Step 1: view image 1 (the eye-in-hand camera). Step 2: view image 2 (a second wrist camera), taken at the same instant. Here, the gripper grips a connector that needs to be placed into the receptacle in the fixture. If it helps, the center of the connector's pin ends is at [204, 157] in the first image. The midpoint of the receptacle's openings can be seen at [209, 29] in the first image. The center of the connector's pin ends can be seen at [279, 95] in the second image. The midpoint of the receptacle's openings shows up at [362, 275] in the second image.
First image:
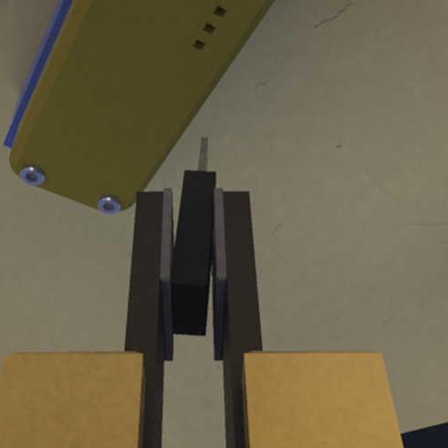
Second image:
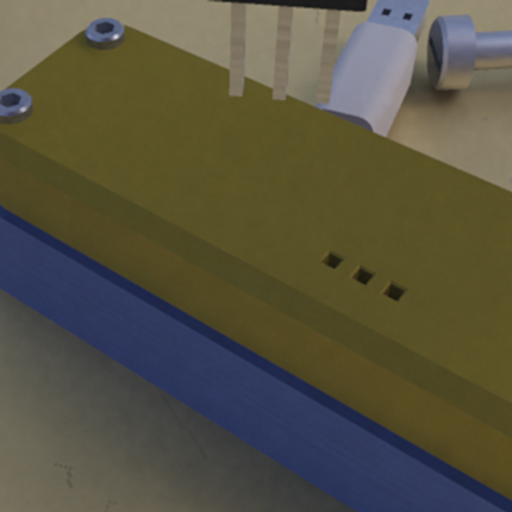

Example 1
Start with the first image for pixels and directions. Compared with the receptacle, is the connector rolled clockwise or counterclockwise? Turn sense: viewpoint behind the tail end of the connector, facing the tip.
counterclockwise
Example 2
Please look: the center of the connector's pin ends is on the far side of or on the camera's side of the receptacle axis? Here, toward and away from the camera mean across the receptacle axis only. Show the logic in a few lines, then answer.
The first image: tip at [204, 157], receptacle at [209, 29]
The second image: tip at [279, 95], receptacle at [362, 275]
Let g be the gap along the axis, d the offset away from the first image's camera, and s the offset to the right in the first image
s ≈ 0.3 mm
In the first image it looks 18.8 mm out along the axis: 0.53 g + 0.85 d = 18.8
In the second image it looks 13.3 mm out along the axis: 0.66 g - 0.04 d - 0.75 s = 13.3
Solving: g = 21.0 mm, d = 9.0 mm
Answer: far side
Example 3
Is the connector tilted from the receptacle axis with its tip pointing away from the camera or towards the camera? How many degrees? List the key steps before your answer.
If it were straight, the connector would be seen about 42° from end-on
It's seen about 41° from end-on
Its tail end leans 42 - 41 = 1° towards the camera, so its tip points away from the camera
Answer: away, 1°
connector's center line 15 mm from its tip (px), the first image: [197, 228]
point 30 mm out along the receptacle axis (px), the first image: [202, 153]
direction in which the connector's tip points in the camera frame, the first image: [0.08, -0.76, 0.65]
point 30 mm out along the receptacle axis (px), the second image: [409, 1]
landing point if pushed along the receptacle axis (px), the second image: [271, 266]
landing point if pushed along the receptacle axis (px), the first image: [208, 75]
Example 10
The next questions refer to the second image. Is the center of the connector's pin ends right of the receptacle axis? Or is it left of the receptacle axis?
left
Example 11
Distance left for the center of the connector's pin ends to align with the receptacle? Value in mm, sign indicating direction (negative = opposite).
-8.9
